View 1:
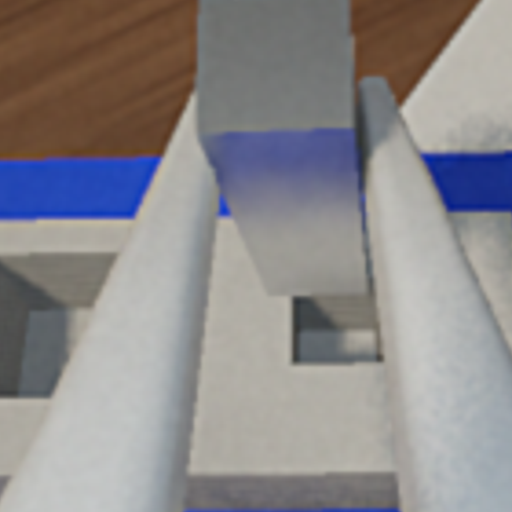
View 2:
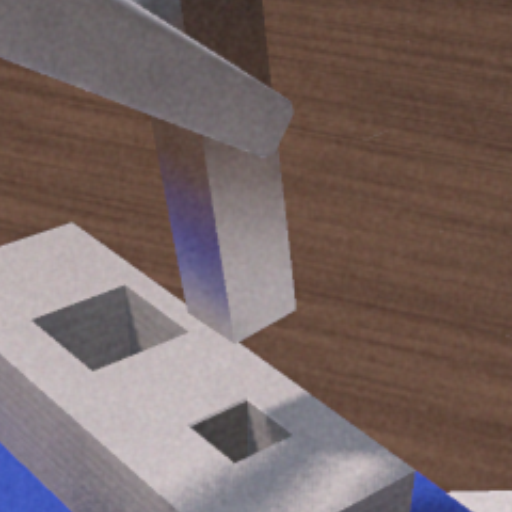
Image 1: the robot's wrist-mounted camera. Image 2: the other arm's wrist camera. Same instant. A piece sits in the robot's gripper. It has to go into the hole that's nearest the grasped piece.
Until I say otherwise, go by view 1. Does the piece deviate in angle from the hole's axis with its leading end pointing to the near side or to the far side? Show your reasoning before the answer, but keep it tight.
Leading end at (316, 246)
50 mm back along its center line: (277, 77)
If it were straight, that would be at (305, 12)
The difference has a component of 61.1 px to the near side
At about 9.77 px/mm, that's 61.1 / 9.77 = 6.3 mm
Its tail end leans asin(6.3 / 50) = 7° that way, so its leading end points to the far side
Final answer: far side
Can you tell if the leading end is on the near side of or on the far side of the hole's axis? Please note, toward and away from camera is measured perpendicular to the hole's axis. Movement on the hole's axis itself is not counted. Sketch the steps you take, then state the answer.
View 1: leading end at (316, 246), hole at (336, 318)
View 2: leading end at (241, 311), hole at (241, 429)
Let g be the gap along the axis, d the offset away from view 1's camera, and s the offset to the right in view 1
s ≈ -2.4 mm
In view 1 it looks 8.9 mm out along the axis: 0.34 g + 0.94 d + 0.02 s = 8.9
In view 2 it looks 18.6 mm out along the axis: 0.8 g + 0.37 d - 0.47 s = 18.6
Solving: g = 20.9 mm, d = 1.9 mm
Final answer: far side
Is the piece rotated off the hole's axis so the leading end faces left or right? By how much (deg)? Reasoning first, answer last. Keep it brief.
Leading end at (316, 246)
50 mm back along its center line: (277, 77)
If it were straight, that would be at (305, 12)
The difference has a component of 29.1 px left
At about 11.81 px/mm, that's 29.1 / 11.81 = 2.5 mm
Its tail end leans asin(2.5 / 50) = 3° that way, so its leading end points right
Final answer: right, 3°
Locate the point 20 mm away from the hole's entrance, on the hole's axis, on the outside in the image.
(336, 263)
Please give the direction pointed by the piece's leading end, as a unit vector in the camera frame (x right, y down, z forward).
[0.09, 0.41, 0.91]
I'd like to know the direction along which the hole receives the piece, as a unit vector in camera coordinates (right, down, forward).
[0.04, 0.52, 0.85]
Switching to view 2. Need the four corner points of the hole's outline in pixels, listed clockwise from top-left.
(189, 425), (247, 398), (293, 433), (234, 461)
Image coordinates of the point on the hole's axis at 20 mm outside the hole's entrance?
(241, 327)
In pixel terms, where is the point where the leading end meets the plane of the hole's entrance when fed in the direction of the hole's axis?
(241, 418)
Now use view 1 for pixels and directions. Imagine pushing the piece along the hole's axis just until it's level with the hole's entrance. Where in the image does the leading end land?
(319, 305)
